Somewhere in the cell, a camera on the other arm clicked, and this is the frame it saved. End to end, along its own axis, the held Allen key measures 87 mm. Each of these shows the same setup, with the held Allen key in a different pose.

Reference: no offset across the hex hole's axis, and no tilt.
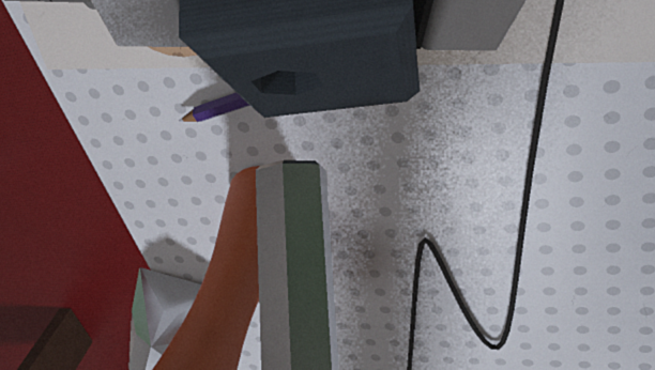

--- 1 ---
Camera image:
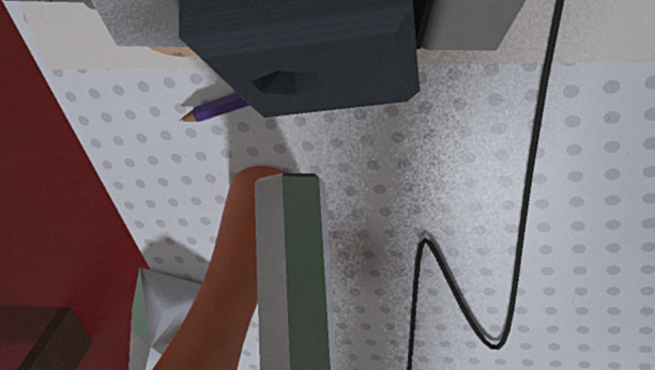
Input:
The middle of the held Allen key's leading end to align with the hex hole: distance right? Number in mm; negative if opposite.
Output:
0

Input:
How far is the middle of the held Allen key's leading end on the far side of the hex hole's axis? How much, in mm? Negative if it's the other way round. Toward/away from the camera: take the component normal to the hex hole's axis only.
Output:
0

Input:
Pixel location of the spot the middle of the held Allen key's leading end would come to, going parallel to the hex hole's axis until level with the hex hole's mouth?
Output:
(286, 83)

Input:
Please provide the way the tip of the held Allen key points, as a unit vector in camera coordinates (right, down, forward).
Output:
[-0.05, -0.96, 0.29]

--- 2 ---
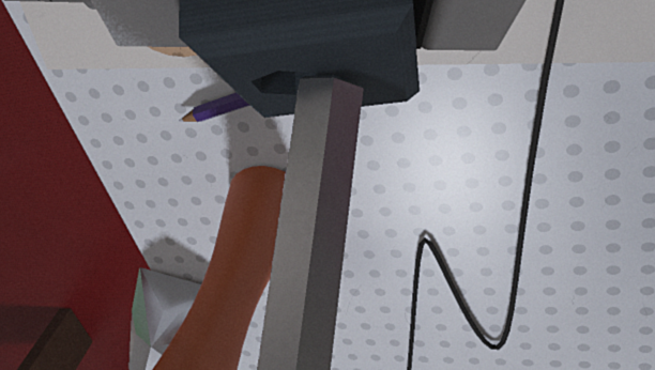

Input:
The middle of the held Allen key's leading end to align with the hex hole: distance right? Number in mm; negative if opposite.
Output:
-5

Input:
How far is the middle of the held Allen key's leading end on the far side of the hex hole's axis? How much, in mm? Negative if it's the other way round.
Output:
-1

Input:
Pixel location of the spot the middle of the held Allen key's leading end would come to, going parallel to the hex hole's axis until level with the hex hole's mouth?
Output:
(329, 78)

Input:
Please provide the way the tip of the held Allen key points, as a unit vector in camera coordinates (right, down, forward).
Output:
[0.14, -0.96, 0.25]
